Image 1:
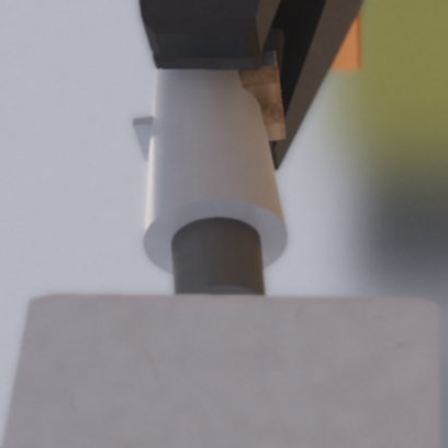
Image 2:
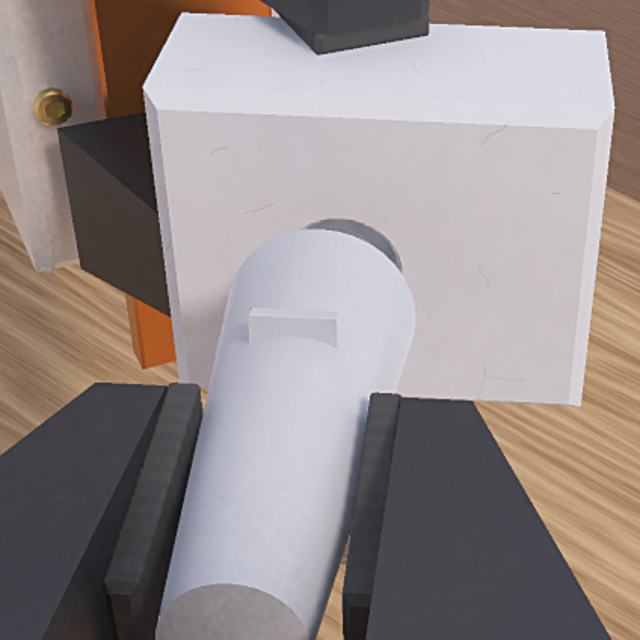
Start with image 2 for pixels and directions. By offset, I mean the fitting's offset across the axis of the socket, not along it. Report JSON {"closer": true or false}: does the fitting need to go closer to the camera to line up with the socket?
{"closer": false}
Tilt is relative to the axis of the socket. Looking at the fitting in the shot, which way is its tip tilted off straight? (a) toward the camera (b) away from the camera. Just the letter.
b
